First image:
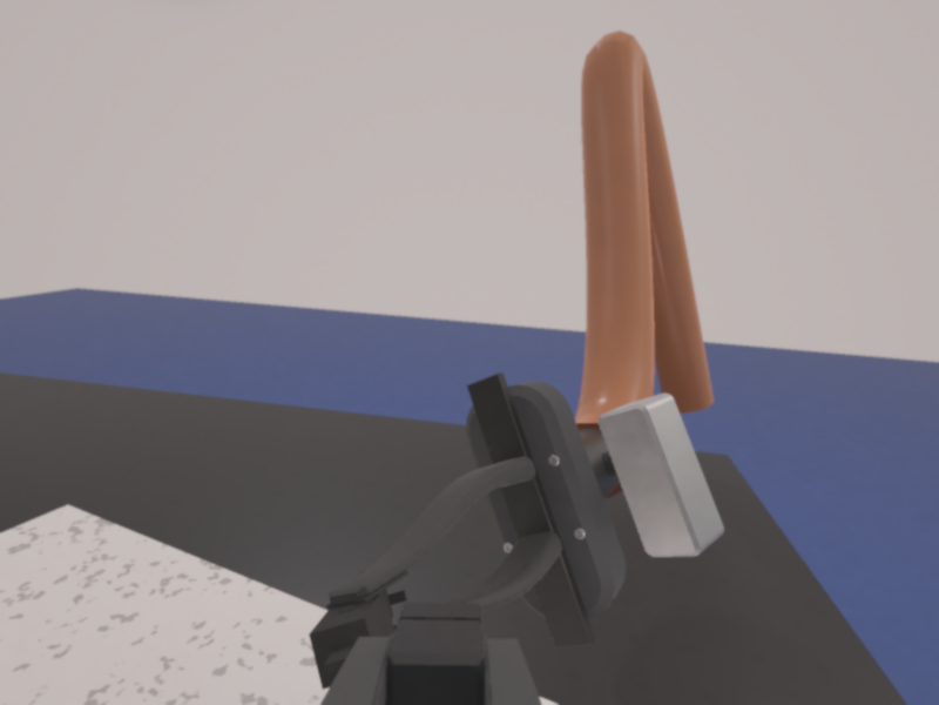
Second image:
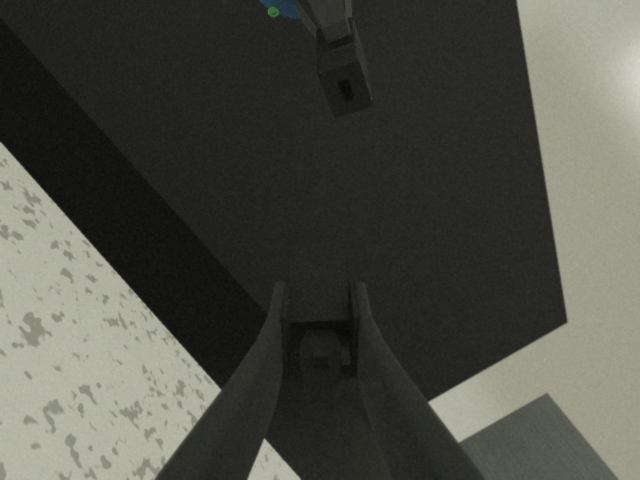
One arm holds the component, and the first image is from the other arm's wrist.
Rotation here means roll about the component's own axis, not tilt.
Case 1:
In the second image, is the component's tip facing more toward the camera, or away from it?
Away

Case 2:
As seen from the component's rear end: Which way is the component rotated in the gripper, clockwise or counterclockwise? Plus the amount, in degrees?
Counterclockwise, 2°
